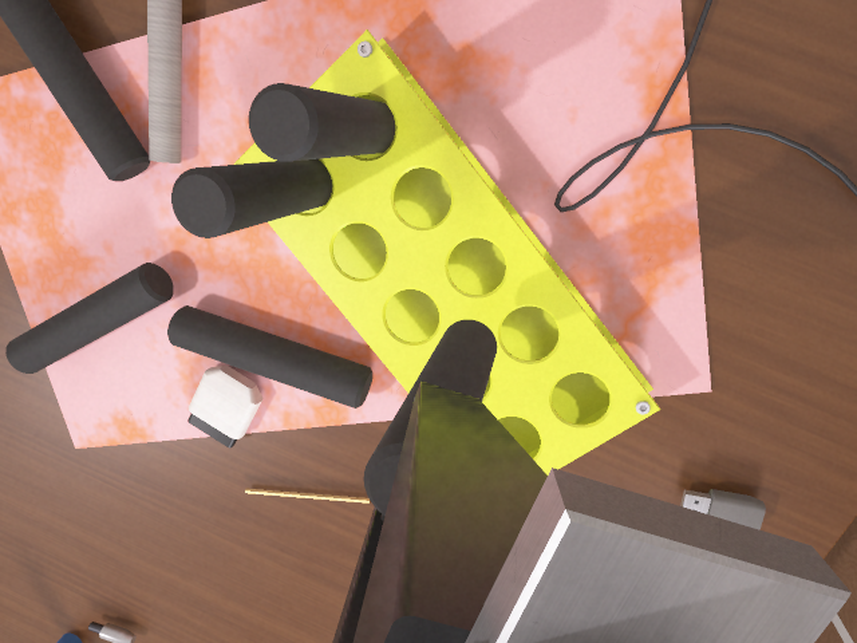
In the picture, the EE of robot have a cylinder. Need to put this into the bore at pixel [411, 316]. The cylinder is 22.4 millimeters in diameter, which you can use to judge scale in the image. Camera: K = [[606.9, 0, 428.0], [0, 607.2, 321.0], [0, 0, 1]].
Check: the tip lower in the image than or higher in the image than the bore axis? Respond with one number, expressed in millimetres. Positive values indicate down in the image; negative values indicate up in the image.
+0.7

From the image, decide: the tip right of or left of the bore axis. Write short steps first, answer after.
Tip at (469, 344), bore at (411, 316)
Gap along the axis ≈ 31.2 mm
Pushed straight in, it lands at (479, 322)
Its miss has a component of 68.2 px right
Scale that way ≈ 2.16 px/mm
Offset = 68.2 / 2.16 = 31.6 mm
So: Right
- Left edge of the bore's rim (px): (384, 315)
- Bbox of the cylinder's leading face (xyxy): [447, 322, 492, 365]
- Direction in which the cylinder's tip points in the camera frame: [0.20, -0.28, 0.94]
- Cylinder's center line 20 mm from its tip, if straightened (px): (462, 361)
